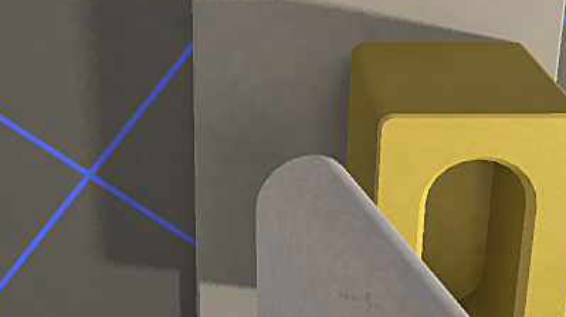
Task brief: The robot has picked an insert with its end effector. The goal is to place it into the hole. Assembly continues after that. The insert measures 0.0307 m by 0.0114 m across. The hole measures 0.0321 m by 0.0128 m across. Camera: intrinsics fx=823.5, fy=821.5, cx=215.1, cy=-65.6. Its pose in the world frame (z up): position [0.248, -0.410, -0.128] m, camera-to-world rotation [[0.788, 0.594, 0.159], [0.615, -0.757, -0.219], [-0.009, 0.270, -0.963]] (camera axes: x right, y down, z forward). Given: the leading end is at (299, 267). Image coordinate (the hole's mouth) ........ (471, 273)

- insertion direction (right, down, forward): [0.01, -0.27, 0.96]
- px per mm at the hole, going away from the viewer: 6.5
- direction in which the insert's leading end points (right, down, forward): [-0.30, -0.26, 0.92]
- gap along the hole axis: 9.5 mm
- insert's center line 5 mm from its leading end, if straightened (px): (303, 297)
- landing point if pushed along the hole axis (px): (293, 217)
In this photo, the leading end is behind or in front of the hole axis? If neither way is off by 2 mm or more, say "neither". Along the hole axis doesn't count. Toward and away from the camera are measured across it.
in front
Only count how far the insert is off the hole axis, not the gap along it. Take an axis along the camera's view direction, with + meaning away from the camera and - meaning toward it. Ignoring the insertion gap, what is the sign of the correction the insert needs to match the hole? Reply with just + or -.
+
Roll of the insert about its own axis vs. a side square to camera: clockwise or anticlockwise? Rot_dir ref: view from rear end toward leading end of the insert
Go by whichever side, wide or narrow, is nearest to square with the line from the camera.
clockwise
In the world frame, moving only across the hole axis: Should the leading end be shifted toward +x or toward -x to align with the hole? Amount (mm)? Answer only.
23.4 mm +x
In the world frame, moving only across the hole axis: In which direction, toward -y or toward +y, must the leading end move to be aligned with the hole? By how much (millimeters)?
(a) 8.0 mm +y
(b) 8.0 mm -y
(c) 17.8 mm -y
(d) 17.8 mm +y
a
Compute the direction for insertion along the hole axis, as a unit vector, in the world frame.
[0.00, 0.00, -1.00]
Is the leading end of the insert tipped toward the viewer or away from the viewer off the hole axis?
toward
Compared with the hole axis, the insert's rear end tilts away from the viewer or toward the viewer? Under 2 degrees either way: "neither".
away
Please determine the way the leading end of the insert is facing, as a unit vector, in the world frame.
[-0.24, -0.19, -0.95]
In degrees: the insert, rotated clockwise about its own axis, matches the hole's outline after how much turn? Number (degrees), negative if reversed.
1
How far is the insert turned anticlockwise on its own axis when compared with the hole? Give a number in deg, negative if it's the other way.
1
